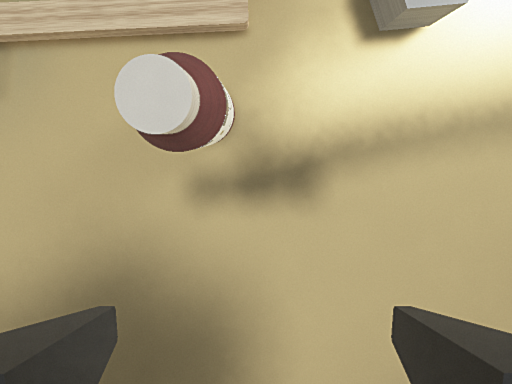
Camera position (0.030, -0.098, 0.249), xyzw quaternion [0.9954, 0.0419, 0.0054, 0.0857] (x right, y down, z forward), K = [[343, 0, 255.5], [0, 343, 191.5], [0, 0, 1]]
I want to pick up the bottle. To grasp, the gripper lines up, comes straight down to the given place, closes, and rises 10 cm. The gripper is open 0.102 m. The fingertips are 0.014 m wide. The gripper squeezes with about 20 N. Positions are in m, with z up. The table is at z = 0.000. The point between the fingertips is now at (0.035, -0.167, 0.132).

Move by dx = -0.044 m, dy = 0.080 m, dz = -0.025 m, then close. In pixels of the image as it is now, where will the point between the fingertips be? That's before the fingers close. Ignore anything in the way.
(162, 97)

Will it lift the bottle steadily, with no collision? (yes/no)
yes

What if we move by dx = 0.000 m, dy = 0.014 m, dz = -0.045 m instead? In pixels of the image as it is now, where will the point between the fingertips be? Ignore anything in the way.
(256, 246)
